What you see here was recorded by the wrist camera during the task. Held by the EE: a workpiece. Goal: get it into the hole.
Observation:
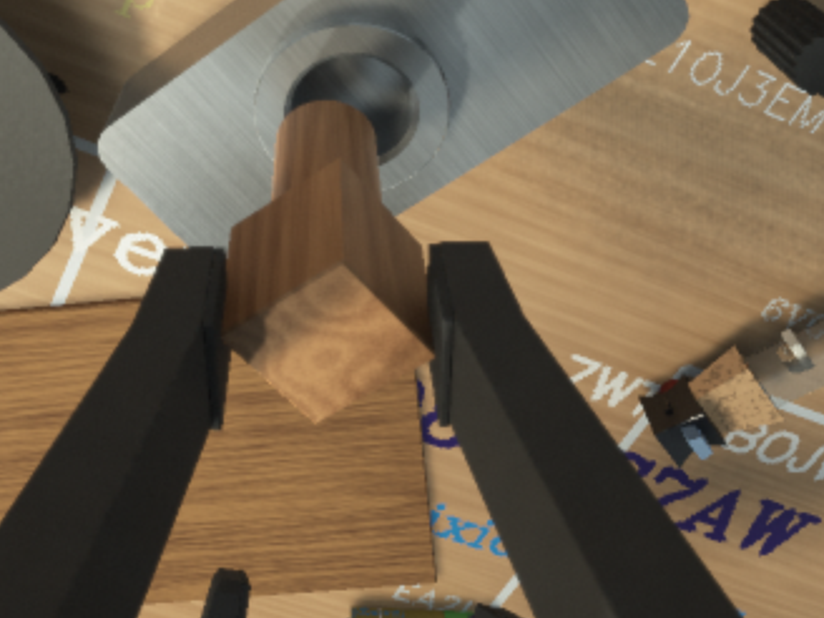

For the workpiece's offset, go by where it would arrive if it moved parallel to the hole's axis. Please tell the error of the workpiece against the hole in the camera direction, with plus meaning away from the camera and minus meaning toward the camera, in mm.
+4.2 mm
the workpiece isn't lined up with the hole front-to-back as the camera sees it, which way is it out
back, away from the camera
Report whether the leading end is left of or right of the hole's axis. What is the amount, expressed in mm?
left, 6.1 mm
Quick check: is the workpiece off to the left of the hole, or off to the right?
It's off to the left.
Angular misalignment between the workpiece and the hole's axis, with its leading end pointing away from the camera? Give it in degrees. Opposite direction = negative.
-3
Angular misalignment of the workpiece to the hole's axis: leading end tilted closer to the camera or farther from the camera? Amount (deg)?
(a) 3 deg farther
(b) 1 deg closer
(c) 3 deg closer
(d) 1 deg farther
c
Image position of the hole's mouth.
(351, 113)
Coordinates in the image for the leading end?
(325, 137)
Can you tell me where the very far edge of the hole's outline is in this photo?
(353, 165)
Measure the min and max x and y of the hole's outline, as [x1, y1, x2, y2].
[290, 58, 413, 165]
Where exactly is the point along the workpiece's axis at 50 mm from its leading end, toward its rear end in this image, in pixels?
(328, 304)
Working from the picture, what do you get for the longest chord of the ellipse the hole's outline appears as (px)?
123 px
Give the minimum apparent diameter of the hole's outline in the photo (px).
107 px
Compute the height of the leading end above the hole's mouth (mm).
3.1 mm
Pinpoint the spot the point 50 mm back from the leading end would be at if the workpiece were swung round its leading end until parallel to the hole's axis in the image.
(326, 294)
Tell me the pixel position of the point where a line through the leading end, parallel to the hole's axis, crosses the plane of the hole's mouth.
(325, 130)
